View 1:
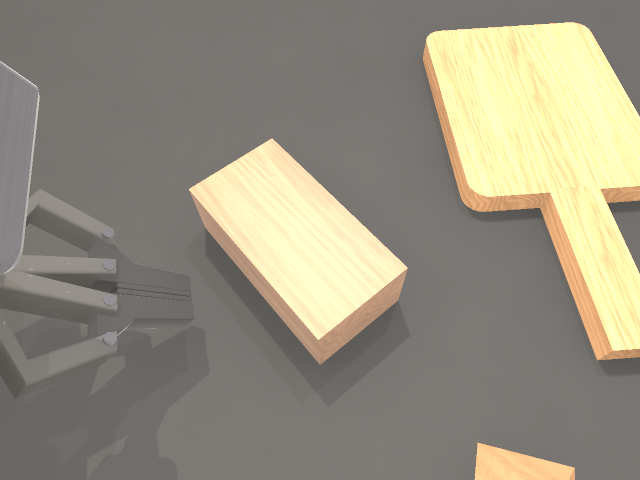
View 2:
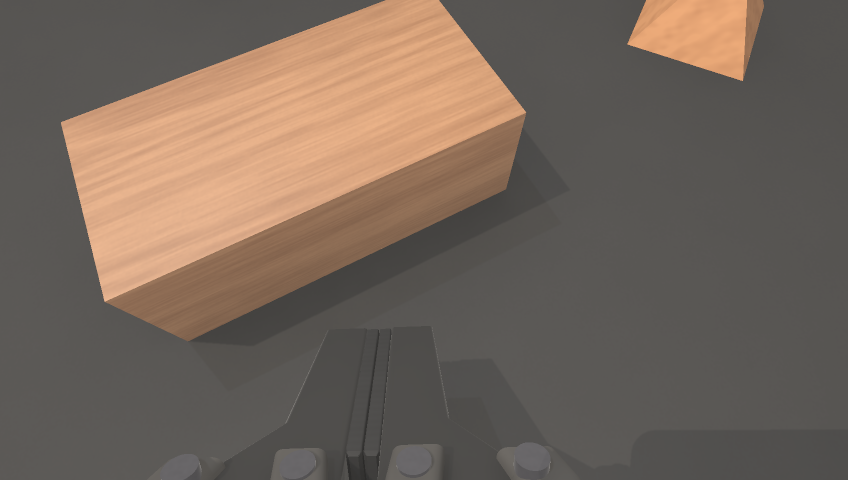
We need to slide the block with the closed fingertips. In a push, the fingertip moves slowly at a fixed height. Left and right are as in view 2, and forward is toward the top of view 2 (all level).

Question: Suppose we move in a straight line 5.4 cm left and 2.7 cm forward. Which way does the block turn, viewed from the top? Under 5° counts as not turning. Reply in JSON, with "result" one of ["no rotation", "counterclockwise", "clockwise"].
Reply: {"result": "clockwise"}

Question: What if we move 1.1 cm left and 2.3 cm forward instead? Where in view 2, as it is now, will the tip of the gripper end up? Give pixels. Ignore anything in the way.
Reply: (336, 245)

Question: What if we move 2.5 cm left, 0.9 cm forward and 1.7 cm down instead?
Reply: (286, 325)

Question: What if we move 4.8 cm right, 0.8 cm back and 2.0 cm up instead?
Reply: (670, 368)

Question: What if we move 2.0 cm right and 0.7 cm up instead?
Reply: (484, 338)
